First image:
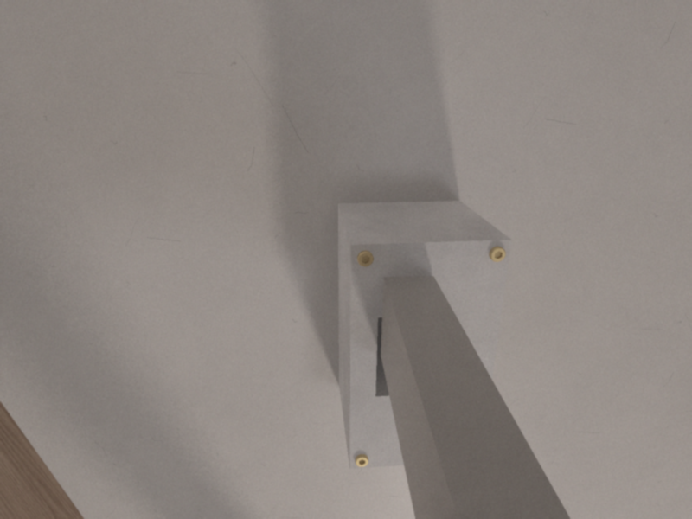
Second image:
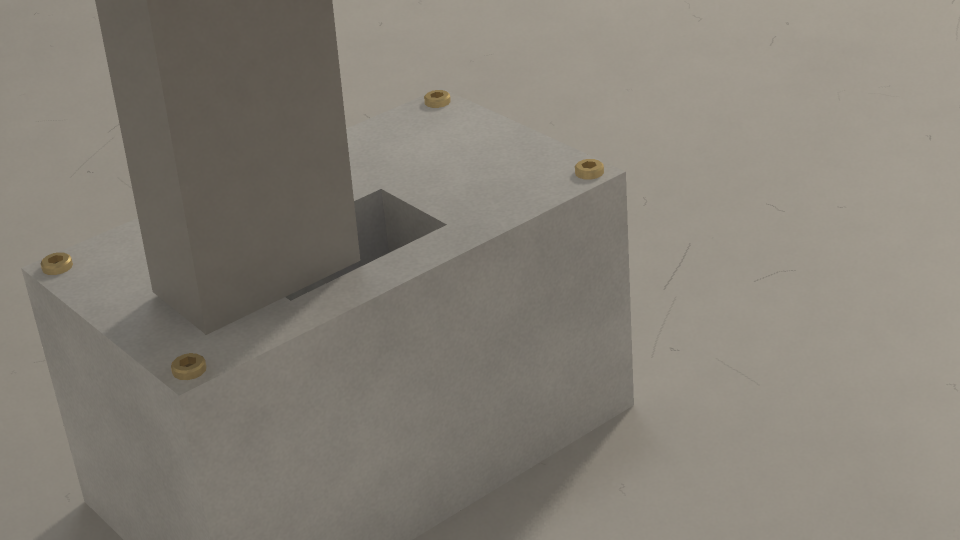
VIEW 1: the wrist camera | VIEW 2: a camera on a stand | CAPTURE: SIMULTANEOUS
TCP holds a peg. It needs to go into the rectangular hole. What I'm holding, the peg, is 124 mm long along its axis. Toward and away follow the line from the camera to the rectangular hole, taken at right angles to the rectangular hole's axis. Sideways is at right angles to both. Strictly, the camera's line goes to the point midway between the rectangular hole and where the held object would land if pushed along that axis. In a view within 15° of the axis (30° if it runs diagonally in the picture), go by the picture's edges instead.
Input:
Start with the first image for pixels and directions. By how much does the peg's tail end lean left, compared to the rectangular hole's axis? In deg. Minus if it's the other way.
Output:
3
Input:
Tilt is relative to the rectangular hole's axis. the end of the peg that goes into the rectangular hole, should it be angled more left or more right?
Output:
left
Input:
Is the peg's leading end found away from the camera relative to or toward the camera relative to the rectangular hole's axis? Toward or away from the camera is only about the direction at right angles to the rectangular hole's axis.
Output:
toward
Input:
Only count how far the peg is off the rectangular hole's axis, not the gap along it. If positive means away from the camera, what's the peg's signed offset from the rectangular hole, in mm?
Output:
-18.0 mm
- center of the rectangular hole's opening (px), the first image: (403, 357)
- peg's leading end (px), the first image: (406, 317)
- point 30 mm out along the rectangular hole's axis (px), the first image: (420, 403)
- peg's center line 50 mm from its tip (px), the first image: (434, 396)
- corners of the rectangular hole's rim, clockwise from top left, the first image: (377, 317), (432, 315), (426, 393), (375, 396)
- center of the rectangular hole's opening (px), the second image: (338, 241)
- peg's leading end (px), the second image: (257, 276)
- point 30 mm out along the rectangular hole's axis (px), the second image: (319, 109)
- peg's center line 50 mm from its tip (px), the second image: (222, 47)
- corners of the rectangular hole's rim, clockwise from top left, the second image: (228, 259), (381, 188), (447, 224), (290, 300)
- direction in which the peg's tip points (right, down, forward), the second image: [0.05, 0.83, 0.56]
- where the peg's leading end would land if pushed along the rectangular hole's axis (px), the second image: (257, 278)
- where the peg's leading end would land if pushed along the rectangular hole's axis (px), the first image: (406, 316)
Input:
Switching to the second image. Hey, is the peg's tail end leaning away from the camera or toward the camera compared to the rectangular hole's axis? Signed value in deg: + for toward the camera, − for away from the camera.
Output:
2
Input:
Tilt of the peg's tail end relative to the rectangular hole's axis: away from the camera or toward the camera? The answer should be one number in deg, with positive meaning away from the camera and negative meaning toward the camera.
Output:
-2
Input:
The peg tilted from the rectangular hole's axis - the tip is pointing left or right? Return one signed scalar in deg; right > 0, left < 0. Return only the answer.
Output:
-1
